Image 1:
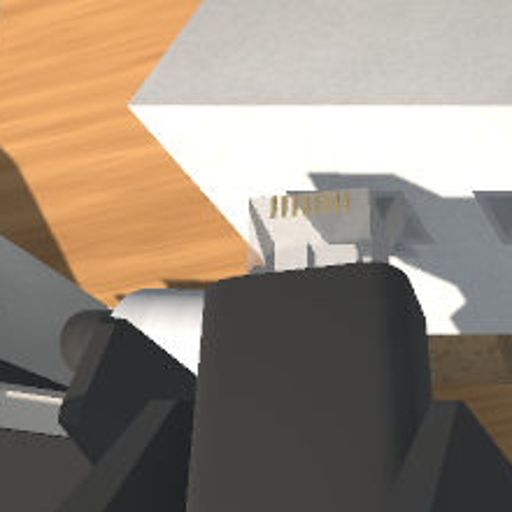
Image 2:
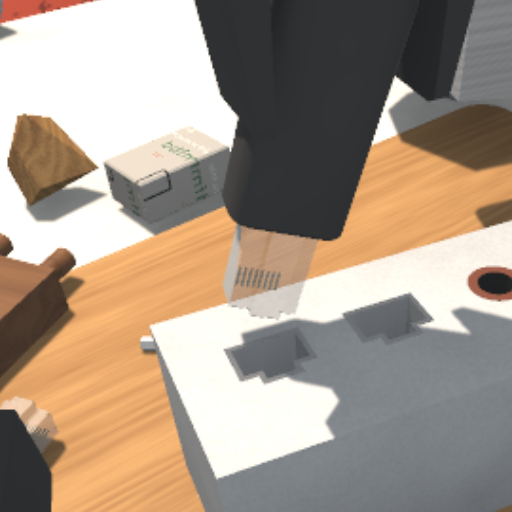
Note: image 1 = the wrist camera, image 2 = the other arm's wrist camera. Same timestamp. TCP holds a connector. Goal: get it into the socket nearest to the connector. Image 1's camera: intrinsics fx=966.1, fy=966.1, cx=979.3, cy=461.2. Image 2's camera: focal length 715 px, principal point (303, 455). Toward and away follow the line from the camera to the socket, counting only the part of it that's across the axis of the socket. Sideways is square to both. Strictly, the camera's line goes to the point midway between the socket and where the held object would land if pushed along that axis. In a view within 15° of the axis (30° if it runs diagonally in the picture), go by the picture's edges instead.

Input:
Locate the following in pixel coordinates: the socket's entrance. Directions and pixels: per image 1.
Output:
(363, 218)

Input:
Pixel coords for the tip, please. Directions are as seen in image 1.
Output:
(321, 214)

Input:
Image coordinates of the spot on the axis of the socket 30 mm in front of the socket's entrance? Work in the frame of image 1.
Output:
(268, 415)

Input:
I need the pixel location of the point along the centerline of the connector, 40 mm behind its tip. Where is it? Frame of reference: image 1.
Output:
(322, 494)

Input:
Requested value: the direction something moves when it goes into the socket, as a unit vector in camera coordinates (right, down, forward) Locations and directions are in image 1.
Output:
[0.00, -0.85, 0.53]

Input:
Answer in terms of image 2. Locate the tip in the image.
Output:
(258, 300)

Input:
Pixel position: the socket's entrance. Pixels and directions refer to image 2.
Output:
(270, 353)

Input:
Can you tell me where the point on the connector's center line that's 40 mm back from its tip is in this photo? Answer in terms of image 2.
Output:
(328, 45)

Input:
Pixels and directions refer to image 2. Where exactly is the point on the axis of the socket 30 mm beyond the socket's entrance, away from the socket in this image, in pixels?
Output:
(252, 190)

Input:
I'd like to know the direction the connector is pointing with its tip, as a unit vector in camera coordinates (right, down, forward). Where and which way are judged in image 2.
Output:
[-0.28, 0.73, 0.63]

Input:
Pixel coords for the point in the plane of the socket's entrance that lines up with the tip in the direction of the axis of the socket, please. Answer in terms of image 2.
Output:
(261, 329)

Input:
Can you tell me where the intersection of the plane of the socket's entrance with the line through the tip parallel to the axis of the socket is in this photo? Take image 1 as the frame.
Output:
(340, 176)

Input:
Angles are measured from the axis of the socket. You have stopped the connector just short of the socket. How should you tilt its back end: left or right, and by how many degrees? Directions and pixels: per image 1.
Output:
Left, 14°

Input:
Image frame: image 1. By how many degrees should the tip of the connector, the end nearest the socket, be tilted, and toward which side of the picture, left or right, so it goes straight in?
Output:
14° to the right

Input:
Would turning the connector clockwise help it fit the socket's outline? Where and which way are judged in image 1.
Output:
No.

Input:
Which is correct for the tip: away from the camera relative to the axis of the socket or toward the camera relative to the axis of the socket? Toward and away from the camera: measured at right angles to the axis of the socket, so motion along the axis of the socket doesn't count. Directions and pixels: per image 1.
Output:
toward

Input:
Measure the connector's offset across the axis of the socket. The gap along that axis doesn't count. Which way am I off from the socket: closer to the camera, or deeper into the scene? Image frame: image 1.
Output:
Closer to the camera.

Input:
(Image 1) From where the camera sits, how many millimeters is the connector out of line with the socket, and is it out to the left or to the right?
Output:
3.8 mm, to the left

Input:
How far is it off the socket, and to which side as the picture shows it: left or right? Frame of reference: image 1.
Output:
3.8 mm to the left

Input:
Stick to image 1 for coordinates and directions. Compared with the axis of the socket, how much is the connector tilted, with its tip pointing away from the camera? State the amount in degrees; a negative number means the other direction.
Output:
14

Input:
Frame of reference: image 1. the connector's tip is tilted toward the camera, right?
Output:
no

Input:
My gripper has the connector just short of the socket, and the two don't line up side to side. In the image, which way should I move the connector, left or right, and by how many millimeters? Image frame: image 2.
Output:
Right, 1.0 mm
